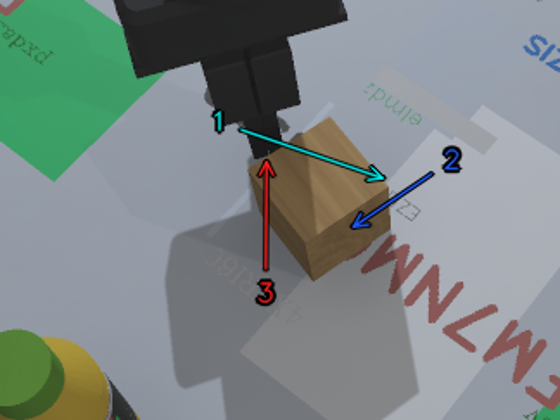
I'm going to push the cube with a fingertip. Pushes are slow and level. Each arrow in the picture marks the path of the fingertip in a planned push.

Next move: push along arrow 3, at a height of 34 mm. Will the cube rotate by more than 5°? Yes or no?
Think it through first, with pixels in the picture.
The push goes from (265, 269) to (266, 161).
In the picture, it goes mostly up.
The center of mass is at (321, 200). Projected to the push's height, it's at (319, 188).
The push's line passes left of the center of mass.
Pushing up, left of the center of mass, turns it clockwise.
Answer: Yes
